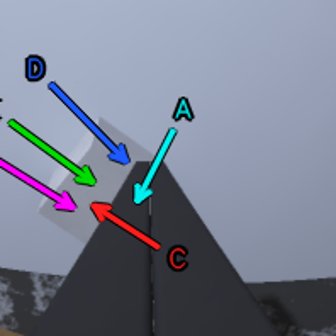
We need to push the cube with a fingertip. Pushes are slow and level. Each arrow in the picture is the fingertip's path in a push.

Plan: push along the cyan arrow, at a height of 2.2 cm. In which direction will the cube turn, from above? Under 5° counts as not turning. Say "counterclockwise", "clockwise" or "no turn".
clockwise
